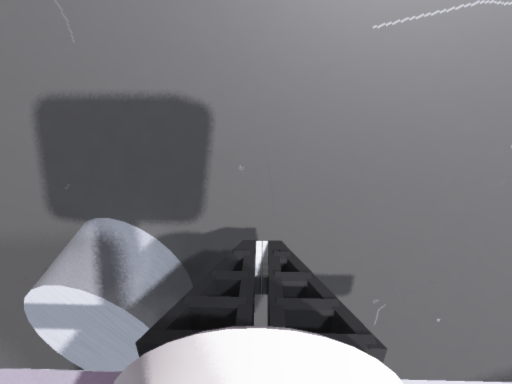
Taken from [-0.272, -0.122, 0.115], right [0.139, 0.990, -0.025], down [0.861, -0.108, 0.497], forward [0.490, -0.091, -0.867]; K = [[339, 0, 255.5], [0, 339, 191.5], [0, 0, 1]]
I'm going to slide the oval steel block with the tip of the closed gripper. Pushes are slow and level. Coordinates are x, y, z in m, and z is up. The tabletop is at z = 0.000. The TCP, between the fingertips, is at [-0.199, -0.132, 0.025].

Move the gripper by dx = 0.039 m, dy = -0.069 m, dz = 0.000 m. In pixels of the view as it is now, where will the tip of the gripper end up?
[110, 338]

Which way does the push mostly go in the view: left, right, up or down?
left

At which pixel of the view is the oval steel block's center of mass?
[123, 301]

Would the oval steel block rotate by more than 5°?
Yes

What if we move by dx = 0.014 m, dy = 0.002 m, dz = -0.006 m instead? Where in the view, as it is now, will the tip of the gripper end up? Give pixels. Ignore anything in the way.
[271, 269]

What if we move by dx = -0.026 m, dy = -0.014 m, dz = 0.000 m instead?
[206, 187]
